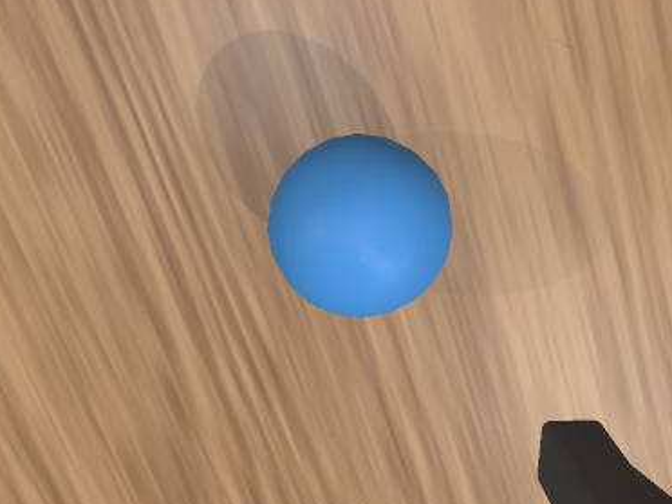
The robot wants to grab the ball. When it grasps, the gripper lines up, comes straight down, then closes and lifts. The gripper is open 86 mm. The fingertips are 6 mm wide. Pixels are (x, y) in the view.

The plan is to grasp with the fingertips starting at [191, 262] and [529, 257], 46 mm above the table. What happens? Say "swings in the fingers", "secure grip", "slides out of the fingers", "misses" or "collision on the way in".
slides out of the fingers
